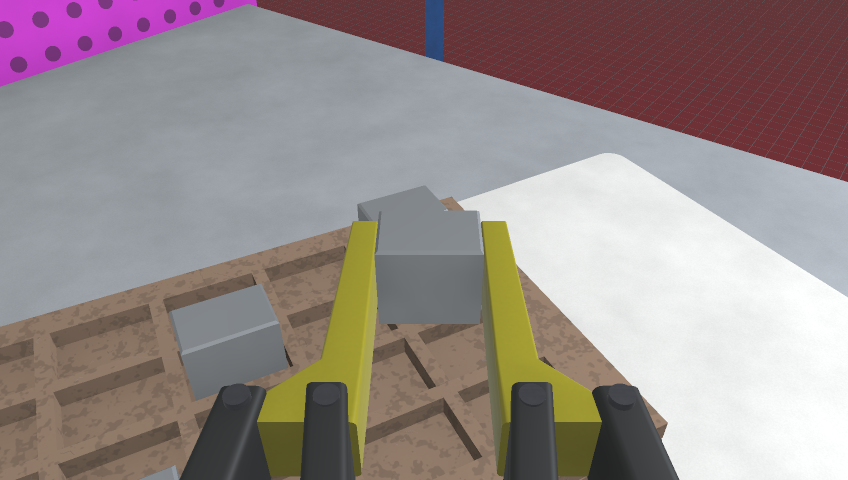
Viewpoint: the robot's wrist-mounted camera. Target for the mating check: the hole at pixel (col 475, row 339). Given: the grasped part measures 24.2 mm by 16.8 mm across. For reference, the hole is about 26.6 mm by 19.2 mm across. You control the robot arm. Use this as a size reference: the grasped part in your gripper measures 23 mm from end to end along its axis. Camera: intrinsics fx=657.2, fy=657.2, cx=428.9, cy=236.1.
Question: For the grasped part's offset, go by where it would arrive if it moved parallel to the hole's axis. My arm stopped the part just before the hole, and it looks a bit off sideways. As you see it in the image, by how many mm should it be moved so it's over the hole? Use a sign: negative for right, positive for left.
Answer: -12 mm
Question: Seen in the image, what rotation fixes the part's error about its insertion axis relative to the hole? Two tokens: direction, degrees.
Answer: anticlockwise 27
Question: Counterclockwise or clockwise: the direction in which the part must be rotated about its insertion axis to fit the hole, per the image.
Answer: counterclockwise
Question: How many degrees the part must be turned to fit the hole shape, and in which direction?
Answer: 27° counterclockwise
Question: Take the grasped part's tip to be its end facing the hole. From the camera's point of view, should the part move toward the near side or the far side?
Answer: Toward the far side.
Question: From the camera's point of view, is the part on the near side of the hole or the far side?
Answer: The near side.
